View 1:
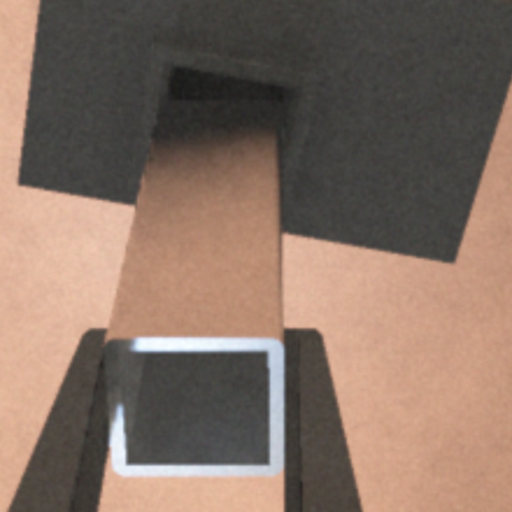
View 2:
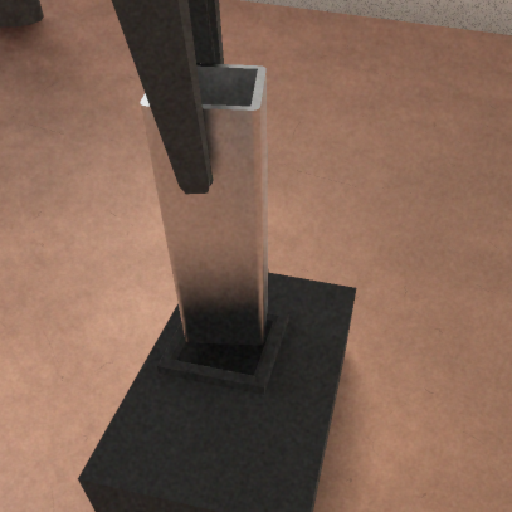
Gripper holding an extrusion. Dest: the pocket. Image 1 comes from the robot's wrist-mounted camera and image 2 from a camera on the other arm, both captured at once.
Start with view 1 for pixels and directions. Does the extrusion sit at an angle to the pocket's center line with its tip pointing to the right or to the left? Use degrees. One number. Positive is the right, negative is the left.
-1.3
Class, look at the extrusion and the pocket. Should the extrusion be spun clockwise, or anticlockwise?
clockwise
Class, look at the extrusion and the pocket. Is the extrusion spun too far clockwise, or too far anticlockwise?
anticlockwise
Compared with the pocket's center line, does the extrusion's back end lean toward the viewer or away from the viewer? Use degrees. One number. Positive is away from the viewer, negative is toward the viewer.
0.6
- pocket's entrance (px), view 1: (221, 134)
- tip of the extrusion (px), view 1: (221, 153)
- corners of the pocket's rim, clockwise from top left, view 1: (170, 68), (294, 91), (270, 197), (151, 176)
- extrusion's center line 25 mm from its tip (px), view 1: (212, 241)
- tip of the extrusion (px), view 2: (228, 315)
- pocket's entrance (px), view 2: (226, 336)
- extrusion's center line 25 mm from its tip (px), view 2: (221, 237)
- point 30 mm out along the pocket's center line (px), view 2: (220, 247)
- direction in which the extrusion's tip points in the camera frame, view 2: [-0.04, 0.68, 0.73]
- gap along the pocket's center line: 8.6 mm
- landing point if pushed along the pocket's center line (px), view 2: (230, 338)
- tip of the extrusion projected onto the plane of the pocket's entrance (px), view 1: (224, 129)
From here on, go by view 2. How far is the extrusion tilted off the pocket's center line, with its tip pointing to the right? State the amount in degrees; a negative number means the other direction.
1.0
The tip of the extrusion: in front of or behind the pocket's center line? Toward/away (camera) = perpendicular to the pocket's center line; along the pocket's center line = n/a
in front
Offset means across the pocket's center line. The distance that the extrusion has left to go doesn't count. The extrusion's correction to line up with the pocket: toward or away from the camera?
Away
